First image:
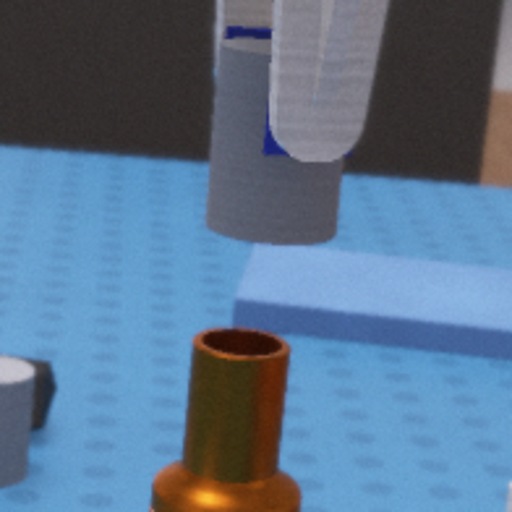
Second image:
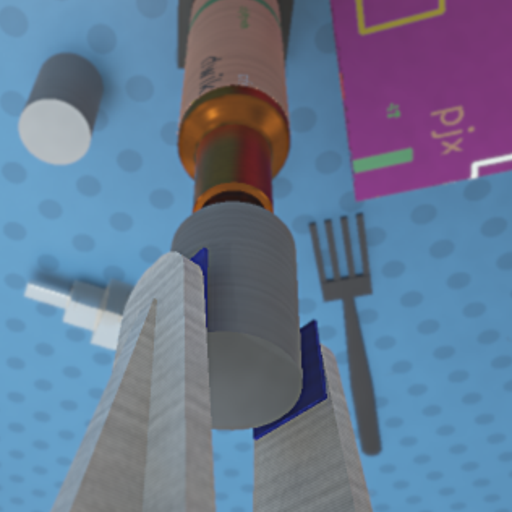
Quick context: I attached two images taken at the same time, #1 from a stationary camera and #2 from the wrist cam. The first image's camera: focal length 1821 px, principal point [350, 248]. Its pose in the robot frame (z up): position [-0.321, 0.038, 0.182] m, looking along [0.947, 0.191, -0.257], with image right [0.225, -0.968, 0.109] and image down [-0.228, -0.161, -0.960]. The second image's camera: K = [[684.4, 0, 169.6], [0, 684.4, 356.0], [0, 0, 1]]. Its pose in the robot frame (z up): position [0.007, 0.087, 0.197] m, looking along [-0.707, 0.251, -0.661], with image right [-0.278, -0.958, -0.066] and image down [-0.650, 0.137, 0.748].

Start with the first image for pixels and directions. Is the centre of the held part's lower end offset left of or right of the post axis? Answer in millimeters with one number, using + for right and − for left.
2.6
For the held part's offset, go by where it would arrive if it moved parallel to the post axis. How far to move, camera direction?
4.9 mm toward the camera.
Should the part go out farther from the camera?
No
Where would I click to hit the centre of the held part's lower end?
[270, 230]
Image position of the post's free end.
[242, 342]
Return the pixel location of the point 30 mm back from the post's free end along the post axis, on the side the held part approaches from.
[261, 148]
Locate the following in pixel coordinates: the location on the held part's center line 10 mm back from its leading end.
[276, 165]
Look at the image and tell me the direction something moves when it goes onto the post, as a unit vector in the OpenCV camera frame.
[-0.11, 0.96, 0.26]
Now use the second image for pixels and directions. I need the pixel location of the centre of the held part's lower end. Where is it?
[232, 253]
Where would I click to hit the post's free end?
[232, 218]
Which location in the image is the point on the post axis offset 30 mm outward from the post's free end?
[231, 338]
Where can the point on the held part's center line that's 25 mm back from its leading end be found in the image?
[226, 369]
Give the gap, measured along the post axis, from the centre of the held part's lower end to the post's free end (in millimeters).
16.5 mm
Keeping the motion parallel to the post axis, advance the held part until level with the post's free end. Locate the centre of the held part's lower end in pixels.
[233, 192]
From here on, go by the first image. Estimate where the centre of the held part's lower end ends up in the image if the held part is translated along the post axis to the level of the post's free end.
[260, 334]
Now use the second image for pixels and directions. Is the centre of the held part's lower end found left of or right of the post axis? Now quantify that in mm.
right, 0.1 mm
